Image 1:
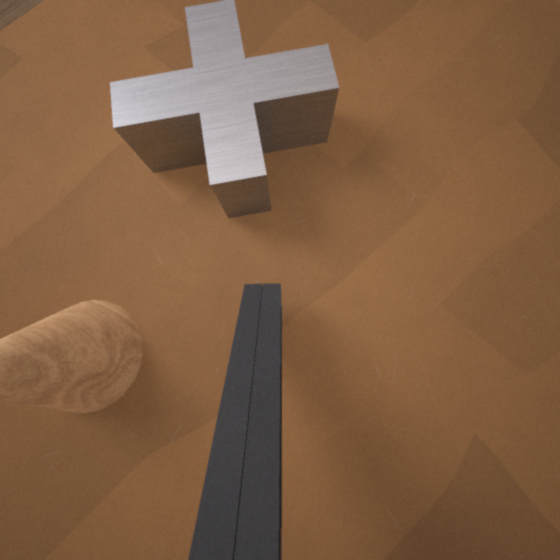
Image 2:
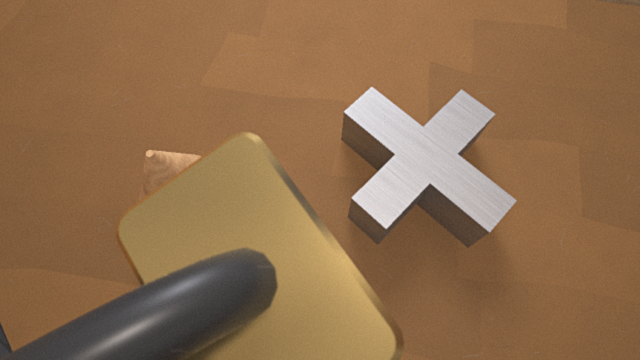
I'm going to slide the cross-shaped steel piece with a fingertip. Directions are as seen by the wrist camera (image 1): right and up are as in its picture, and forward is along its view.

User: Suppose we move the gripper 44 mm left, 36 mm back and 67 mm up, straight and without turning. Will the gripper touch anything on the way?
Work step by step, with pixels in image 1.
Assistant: Path of the gripper's tip: (264, 301) to (116, 98)
Height above the table: 8 mm to 56 mm
Nothing is in the way.
Answer: No.
